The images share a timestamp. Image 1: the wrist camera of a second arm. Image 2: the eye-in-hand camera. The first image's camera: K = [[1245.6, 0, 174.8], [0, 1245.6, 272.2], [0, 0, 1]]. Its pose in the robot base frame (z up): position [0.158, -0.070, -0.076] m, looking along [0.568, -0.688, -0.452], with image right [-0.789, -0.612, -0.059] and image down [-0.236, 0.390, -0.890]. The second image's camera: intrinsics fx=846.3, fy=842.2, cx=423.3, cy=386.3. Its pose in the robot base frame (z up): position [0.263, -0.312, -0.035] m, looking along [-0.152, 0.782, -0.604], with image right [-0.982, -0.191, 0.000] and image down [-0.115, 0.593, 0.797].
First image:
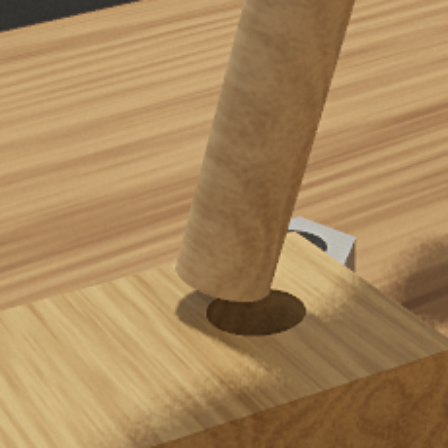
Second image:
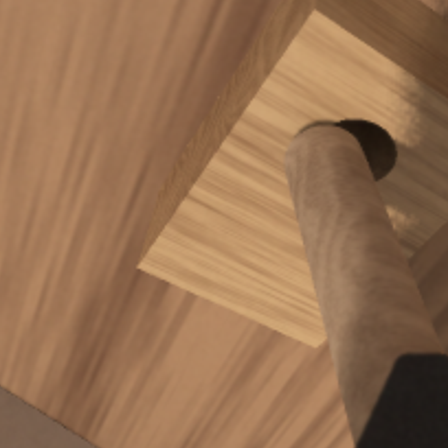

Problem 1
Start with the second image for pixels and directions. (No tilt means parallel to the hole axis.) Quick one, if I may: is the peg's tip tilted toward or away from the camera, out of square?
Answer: Away

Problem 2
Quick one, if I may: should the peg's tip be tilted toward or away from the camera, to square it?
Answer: Toward

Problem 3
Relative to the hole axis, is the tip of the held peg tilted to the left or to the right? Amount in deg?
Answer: 12 deg left

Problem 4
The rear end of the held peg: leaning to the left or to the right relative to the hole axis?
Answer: right

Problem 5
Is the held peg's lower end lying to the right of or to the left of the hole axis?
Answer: left

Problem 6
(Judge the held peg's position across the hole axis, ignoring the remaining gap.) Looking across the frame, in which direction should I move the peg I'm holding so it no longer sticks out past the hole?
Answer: To the right.
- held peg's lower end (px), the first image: (222, 278)
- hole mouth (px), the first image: (255, 311)
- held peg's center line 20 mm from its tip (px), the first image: (255, 160)
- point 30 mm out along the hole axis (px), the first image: (249, 128)
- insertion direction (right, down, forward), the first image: [0.06, 0.89, 0.45]
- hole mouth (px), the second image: (356, 152)
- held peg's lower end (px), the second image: (324, 163)
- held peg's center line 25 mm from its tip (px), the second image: (347, 233)
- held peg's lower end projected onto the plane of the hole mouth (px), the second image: (326, 149)
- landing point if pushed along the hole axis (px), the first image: (223, 302)

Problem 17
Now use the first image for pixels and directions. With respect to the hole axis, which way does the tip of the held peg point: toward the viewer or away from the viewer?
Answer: toward

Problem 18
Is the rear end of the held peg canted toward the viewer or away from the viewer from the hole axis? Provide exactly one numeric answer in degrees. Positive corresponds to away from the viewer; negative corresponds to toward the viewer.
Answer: +3
